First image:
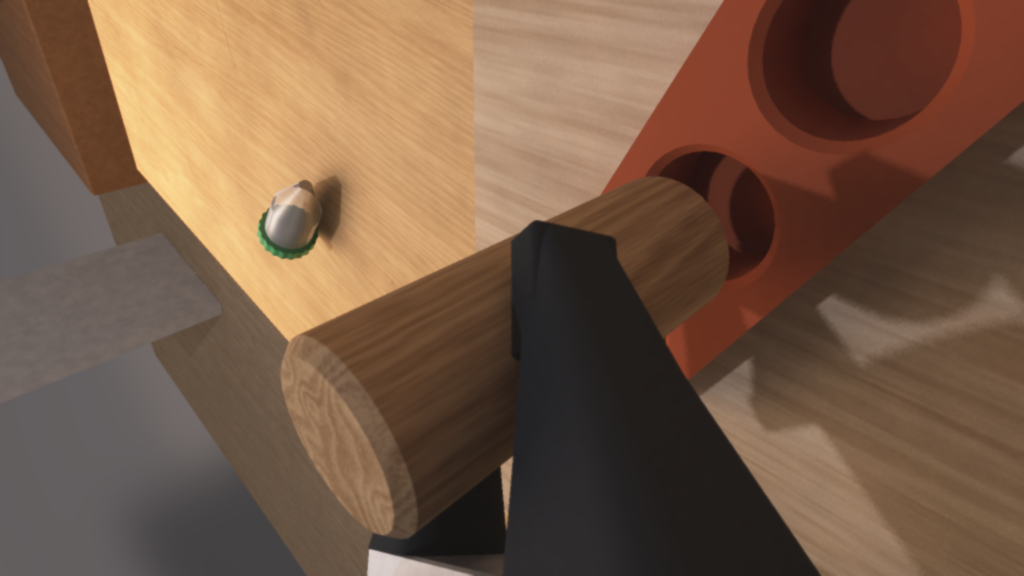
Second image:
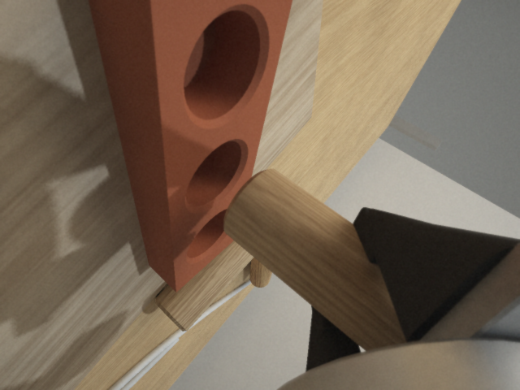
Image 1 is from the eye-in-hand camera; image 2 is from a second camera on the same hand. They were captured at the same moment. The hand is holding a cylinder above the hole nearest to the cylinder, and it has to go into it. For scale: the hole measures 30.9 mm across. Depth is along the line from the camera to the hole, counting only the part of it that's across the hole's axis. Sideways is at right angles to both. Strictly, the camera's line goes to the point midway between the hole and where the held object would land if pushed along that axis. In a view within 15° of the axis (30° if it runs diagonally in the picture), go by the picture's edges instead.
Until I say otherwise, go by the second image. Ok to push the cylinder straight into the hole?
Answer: Yes. It's lined up and straight, so slide it straight in.
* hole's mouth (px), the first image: (702, 221)
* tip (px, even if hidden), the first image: (665, 244)
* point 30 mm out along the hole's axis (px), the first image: (624, 268)
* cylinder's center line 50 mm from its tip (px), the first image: (496, 347)
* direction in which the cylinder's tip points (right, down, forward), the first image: [0.70, -0.38, 0.60]
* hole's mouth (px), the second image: (219, 177)
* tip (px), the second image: (247, 199)
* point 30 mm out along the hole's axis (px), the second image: (278, 223)
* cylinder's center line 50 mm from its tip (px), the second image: (363, 287)
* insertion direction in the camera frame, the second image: [-0.76, -0.57, 0.30]
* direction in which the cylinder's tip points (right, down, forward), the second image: [-0.76, -0.57, 0.30]
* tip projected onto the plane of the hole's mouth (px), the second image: (219, 177)
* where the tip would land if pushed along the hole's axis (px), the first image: (701, 222)
